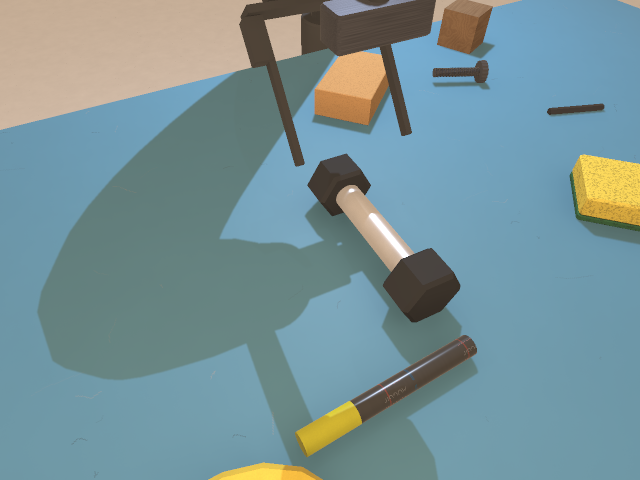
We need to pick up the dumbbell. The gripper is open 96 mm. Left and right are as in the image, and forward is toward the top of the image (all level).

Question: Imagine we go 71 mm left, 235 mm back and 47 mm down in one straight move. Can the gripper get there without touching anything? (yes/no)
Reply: yes
